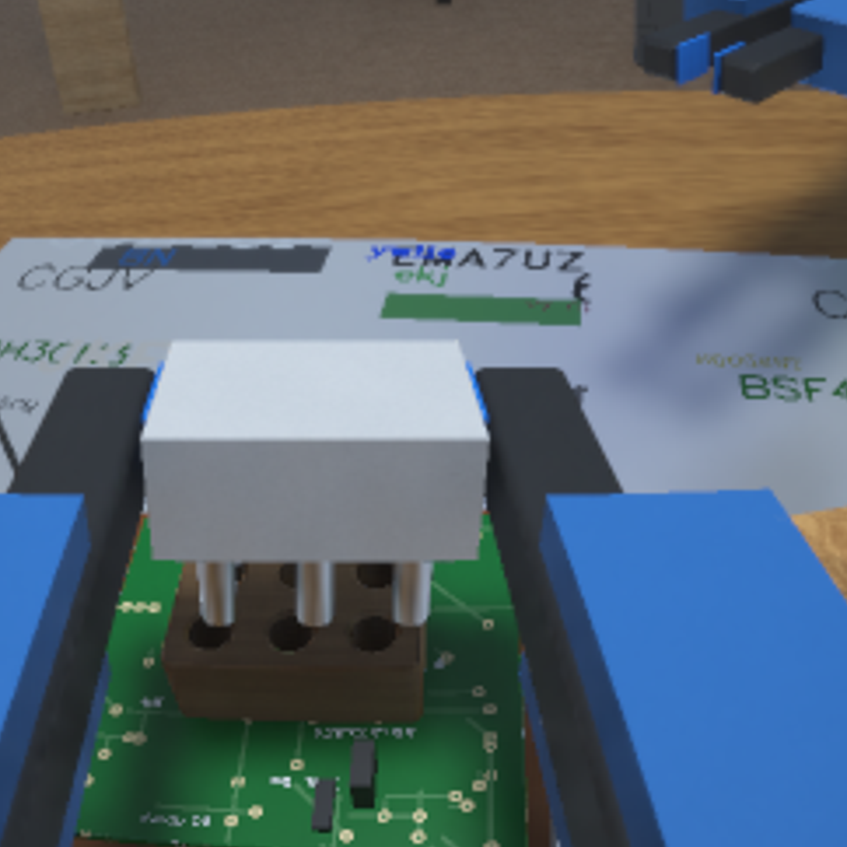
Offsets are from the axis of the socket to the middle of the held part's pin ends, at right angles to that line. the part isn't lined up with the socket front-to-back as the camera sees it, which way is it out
forward, toward the camera

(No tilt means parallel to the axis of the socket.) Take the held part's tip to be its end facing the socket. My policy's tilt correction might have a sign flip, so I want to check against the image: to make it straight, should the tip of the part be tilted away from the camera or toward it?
The tip should be tilted away from the camera.

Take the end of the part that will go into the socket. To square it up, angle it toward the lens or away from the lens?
Away from the lens

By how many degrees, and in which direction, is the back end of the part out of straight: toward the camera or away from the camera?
10°, away from the camera

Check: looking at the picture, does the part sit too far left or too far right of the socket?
Too far right

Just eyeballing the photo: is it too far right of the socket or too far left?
It's too far right.

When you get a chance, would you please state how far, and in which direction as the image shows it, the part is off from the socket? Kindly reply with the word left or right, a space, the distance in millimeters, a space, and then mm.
right 3.1 mm

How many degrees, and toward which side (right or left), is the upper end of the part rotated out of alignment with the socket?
8° to the right

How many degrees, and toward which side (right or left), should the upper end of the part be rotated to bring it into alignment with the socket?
8° to the left

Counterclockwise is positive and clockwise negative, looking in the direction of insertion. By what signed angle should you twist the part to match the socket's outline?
-6°

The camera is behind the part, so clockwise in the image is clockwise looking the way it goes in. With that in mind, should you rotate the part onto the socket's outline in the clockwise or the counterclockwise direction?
Rotate it in the clockwise direction.
